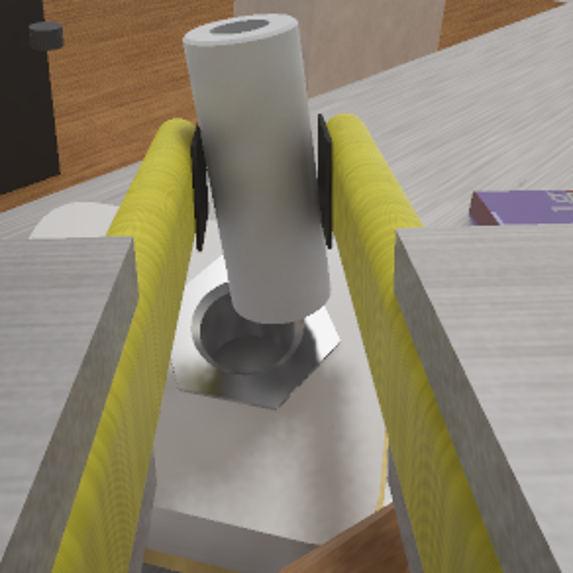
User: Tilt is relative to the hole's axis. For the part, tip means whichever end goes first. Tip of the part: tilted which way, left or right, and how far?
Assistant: 6° to the right

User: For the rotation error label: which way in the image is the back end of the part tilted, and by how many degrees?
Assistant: Left, 6°

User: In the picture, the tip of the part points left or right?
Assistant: right

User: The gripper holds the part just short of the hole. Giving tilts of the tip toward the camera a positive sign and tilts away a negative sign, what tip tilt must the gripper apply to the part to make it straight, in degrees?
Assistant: -21°

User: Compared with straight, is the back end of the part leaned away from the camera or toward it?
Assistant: Away from the camera

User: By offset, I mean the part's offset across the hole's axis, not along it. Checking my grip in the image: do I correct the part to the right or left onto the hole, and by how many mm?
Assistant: Left, 8.3 mm

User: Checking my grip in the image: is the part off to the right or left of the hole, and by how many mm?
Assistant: Right, 8.3 mm

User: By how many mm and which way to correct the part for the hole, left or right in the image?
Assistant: 8.3 mm left
